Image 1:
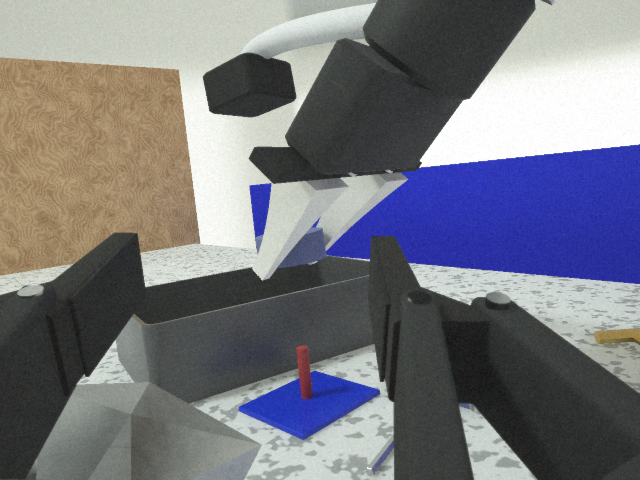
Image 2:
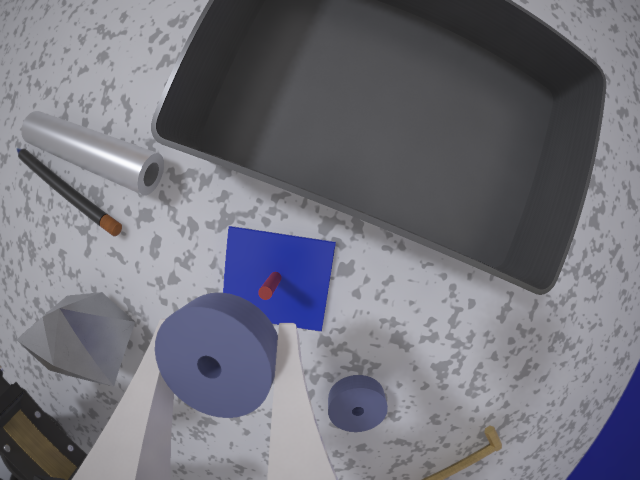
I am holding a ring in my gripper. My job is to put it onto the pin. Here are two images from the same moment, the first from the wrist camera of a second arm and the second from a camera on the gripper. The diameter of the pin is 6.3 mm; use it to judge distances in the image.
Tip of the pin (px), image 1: (302, 347)
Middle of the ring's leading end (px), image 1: (293, 260)
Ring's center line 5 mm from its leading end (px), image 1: (291, 251)
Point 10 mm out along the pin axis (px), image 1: (300, 329)
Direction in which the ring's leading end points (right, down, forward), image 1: [0.14, 0.98, 0.12]
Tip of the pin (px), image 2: (265, 293)
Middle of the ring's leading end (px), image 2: (226, 345)
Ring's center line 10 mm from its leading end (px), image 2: (214, 360)
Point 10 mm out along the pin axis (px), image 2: (260, 300)
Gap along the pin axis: 47.7 mm
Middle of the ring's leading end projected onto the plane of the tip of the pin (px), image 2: (259, 297)
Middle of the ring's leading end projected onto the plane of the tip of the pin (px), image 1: (302, 349)
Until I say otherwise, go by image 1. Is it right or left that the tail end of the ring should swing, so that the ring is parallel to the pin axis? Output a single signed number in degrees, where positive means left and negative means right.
-2.6
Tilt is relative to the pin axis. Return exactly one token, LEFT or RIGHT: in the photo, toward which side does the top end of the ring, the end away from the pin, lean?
LEFT
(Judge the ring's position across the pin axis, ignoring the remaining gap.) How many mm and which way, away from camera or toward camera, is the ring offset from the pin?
3.6 mm toward the camera.
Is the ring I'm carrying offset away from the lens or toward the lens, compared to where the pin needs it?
It's offset toward the lens.
